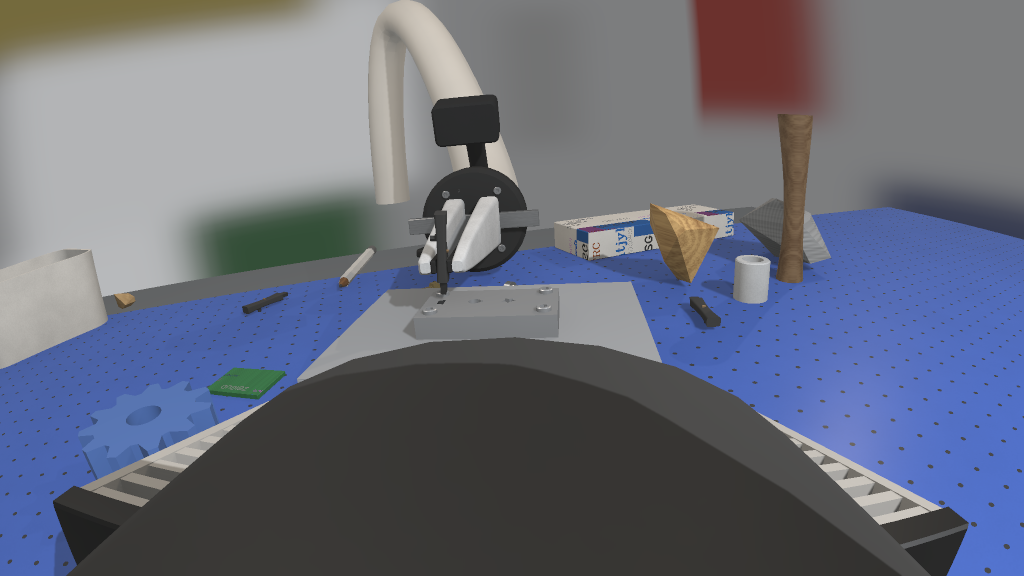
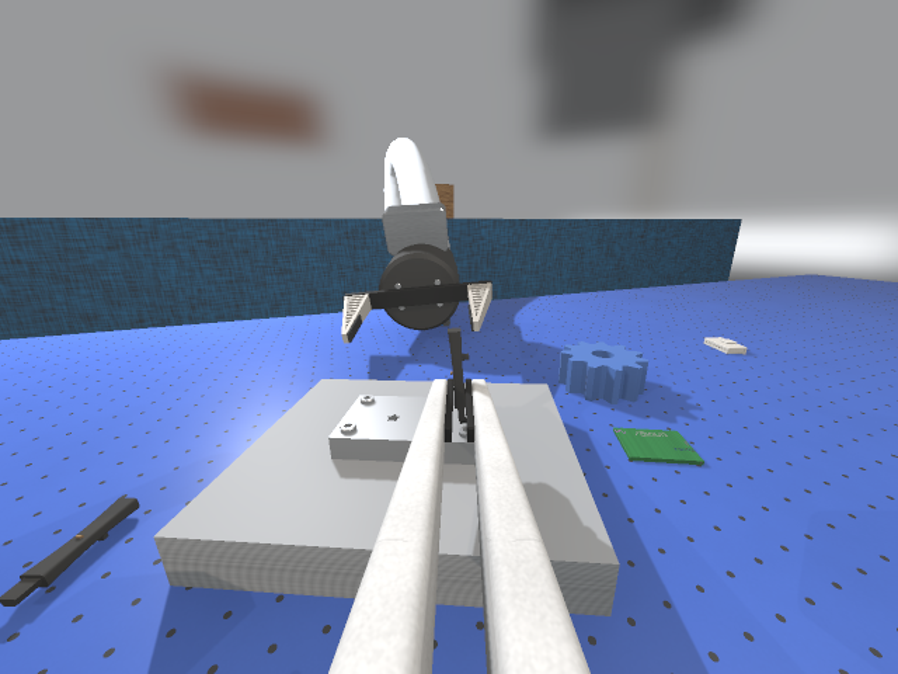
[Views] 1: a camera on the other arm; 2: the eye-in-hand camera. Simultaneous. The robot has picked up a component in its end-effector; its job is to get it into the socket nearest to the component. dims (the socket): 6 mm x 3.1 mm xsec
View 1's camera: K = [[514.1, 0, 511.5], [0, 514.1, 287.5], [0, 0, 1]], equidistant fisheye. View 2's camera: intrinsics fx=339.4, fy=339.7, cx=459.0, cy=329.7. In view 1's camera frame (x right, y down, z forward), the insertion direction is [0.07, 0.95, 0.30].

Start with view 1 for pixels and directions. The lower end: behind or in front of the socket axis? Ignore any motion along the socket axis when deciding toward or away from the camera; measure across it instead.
behind

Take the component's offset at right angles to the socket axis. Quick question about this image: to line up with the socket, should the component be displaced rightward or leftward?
It should be displaced leftward.

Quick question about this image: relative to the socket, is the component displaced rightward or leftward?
It's displaced rightward.

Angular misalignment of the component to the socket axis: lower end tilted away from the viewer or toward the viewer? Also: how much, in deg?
6 degrees away

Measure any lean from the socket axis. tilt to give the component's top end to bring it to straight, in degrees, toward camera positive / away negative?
-6°

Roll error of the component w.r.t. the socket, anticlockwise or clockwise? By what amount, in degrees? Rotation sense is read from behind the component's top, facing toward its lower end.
Unclear from this view: somewhere between 0 degrees and 38 degrees anticlockwise. I'd look again from closer, or from another side.

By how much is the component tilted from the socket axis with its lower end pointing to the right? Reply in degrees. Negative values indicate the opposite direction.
-3

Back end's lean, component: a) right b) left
a
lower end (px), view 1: (443, 292)
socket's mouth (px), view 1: (441, 302)
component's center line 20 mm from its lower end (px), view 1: (441, 248)
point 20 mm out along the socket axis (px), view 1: (436, 256)
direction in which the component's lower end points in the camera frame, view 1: [-0.01, 0.92, 0.39]
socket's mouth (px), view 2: (464, 420)
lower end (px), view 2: (461, 418)
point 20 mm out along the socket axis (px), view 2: (463, 374)
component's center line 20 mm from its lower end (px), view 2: (457, 369)
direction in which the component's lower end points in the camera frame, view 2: [0.08, 0.98, 0.20]
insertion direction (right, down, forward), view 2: [0.01, 0.96, 0.29]
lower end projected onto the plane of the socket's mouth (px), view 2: (461, 425)
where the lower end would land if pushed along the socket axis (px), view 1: (444, 299)

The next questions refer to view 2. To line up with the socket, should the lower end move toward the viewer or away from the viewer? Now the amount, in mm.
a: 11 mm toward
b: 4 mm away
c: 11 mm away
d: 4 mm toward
b

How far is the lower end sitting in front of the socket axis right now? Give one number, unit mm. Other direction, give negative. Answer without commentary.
4

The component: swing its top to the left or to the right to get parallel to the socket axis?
right

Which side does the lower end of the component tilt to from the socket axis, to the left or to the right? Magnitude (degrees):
4 degrees right
